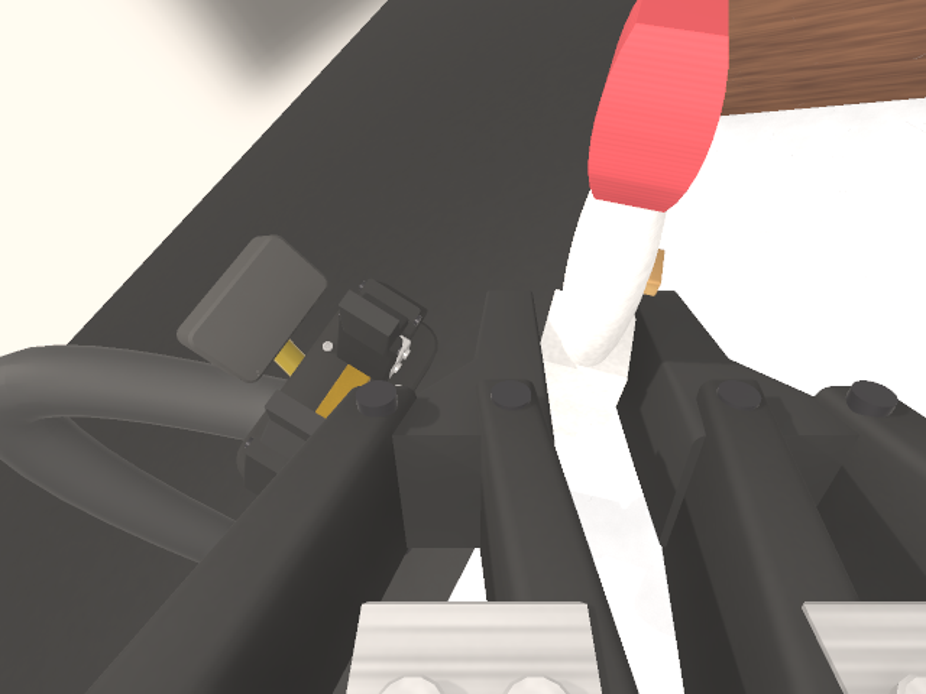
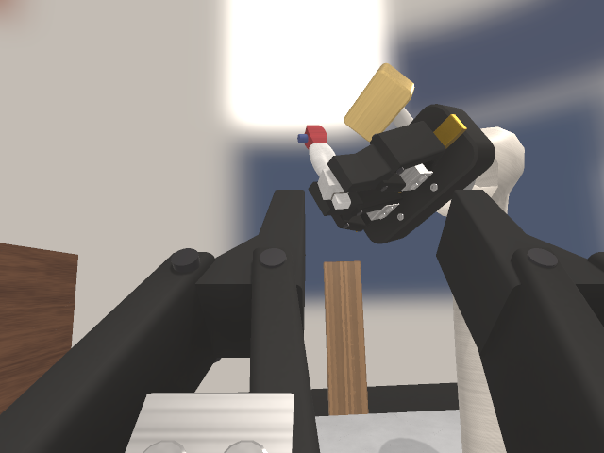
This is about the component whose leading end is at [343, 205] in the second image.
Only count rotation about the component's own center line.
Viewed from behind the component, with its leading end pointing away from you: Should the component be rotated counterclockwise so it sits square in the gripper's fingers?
yes

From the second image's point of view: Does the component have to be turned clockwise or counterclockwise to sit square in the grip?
clockwise
